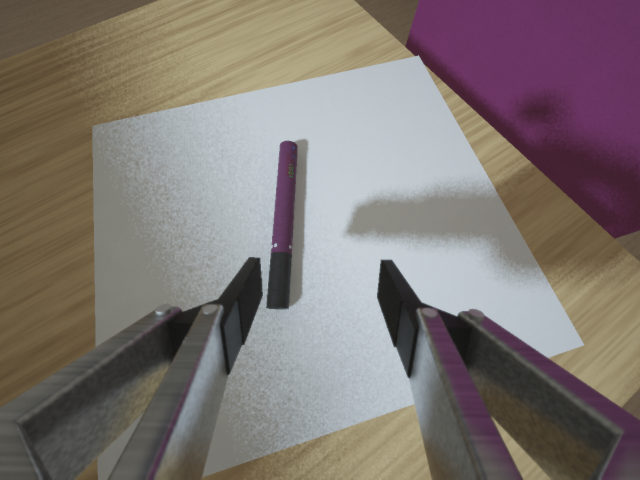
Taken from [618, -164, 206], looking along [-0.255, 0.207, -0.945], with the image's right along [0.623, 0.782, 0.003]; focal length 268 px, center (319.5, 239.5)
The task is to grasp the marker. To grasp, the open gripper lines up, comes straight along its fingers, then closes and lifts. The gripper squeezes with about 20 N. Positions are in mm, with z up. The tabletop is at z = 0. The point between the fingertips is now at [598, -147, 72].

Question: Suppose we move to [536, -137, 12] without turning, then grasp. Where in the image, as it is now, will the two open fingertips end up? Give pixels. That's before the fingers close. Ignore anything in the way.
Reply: [243, 222] and [318, 223]

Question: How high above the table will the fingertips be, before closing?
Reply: 12 mm

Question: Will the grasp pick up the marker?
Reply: Yes.

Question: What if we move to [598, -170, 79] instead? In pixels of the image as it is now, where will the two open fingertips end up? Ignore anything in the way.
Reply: [218, 304] and [345, 306]

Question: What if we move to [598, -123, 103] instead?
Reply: [294, 225] and [437, 228]

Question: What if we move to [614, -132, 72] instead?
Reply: [305, 284] and [422, 285]

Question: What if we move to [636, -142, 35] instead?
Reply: [317, 332] and [415, 334]

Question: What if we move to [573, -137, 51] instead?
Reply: [259, 241] and [355, 242]

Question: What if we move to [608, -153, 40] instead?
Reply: [273, 305] and [371, 307]

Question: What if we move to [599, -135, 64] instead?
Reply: [284, 268] and [393, 269]

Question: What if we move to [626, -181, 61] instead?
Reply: [241, 368] and [362, 370]
